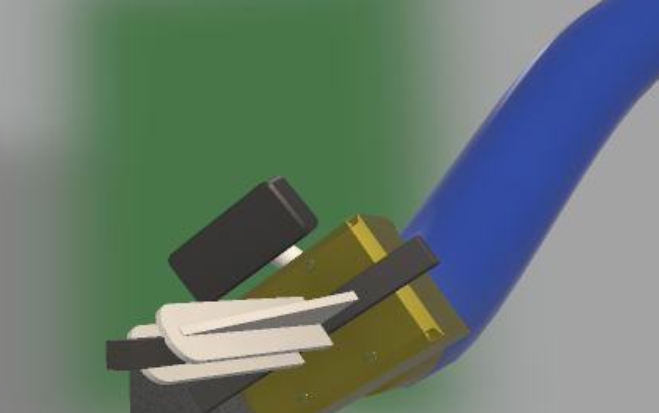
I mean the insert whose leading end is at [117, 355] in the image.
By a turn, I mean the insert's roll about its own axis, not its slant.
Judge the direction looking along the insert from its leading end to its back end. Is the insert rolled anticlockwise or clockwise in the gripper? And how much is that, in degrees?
Clockwise, 31.3°
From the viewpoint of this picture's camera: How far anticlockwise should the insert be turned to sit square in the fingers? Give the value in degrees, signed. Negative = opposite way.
31.3
